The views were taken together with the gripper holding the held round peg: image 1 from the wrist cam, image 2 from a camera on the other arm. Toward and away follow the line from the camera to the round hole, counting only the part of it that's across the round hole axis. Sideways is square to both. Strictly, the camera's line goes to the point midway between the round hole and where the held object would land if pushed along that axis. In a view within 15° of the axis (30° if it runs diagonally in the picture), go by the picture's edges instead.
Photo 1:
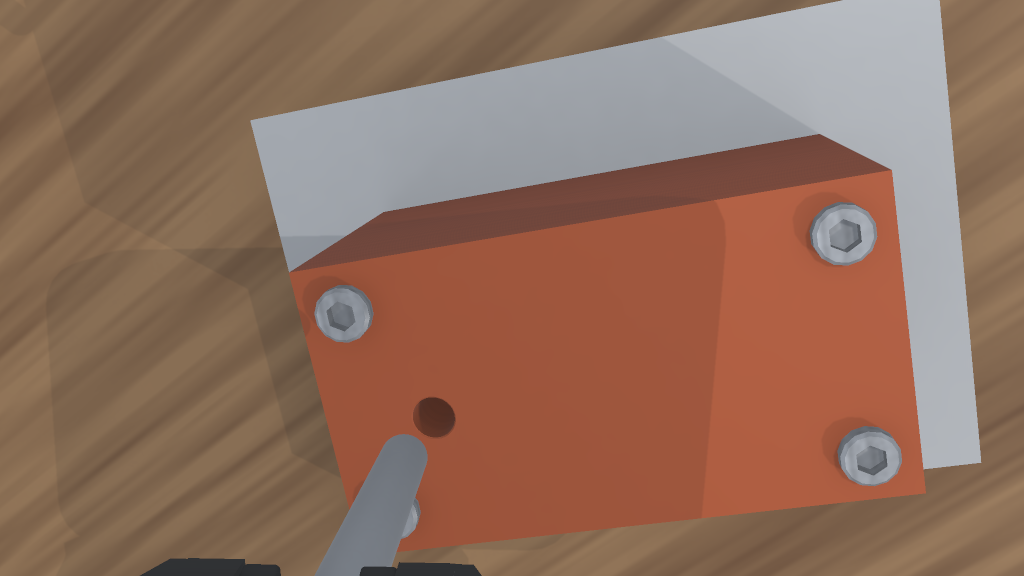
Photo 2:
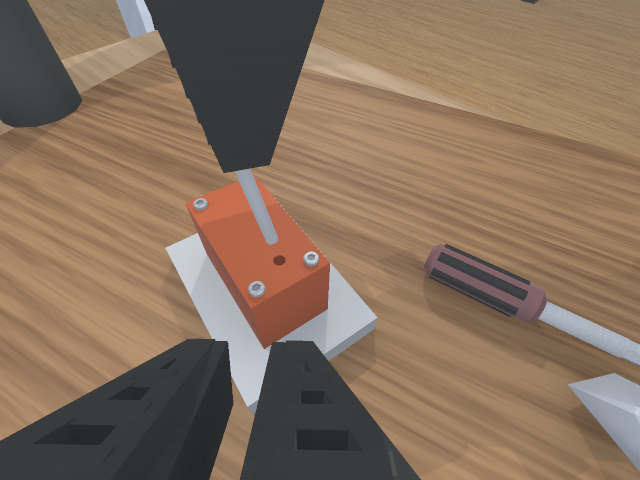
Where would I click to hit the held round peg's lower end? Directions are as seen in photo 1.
(404, 457)

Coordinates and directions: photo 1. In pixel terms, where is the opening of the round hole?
(433, 418)

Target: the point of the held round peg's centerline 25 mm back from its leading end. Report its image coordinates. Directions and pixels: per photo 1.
(362, 553)

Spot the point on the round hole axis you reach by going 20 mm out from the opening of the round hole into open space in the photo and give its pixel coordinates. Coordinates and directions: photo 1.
(387, 499)

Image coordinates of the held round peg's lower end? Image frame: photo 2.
(272, 239)

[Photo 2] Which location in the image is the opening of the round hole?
(279, 260)

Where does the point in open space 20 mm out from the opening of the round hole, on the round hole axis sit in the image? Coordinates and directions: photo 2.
(274, 227)

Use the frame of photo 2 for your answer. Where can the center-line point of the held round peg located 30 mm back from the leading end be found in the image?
(244, 175)

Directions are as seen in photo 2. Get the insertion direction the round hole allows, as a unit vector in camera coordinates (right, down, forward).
[-0.01, 0.62, 0.78]

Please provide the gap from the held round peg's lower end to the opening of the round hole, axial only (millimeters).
13.9 mm

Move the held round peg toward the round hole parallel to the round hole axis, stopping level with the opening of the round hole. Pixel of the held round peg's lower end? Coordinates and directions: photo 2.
(275, 261)

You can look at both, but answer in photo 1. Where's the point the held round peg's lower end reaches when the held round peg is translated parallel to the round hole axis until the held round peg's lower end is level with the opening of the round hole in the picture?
(433, 405)

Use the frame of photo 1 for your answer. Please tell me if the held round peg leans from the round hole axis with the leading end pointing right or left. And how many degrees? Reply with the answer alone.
left, 2.2°

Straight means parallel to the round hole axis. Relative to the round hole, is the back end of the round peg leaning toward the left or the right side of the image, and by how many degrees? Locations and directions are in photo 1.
Toward the right side, 2.2 degrees

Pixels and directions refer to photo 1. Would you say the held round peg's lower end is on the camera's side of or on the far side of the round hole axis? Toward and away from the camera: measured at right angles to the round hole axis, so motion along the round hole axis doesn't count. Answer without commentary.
camera's side

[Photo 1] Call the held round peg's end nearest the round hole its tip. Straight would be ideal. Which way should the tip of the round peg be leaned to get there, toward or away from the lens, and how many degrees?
Toward the lens, 10.9°

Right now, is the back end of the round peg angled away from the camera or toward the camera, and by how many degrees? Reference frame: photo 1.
Toward the camera, 10.9 degrees
